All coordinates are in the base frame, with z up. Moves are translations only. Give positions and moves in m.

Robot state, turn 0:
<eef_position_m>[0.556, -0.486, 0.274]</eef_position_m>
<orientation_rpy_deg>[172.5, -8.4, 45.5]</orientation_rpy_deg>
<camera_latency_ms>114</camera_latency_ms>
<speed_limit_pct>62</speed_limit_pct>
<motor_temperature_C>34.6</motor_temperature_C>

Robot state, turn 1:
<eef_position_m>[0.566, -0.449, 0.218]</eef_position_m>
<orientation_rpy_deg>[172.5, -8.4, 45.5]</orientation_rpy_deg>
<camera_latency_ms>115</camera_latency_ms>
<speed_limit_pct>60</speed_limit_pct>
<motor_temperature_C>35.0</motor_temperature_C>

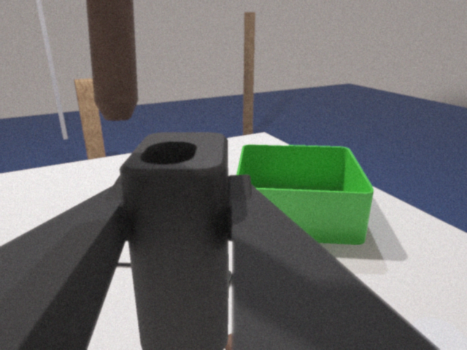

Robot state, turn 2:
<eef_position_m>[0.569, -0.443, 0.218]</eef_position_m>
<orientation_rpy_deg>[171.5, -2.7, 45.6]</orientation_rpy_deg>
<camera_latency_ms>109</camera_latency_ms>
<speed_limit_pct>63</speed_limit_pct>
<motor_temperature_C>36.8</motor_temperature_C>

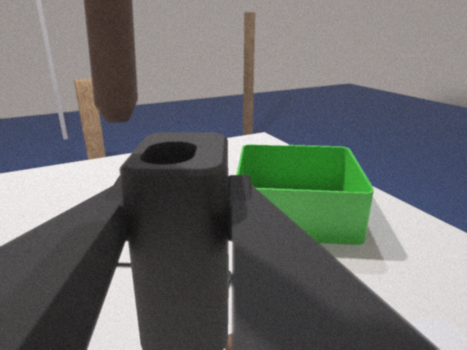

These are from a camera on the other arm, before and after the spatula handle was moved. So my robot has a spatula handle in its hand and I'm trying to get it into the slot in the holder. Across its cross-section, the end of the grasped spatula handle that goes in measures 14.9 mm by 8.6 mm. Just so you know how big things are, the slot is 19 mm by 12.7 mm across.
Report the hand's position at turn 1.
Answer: [0.566, -0.449, 0.218]
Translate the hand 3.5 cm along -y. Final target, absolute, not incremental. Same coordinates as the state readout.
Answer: [0.569, -0.478, 0.218]
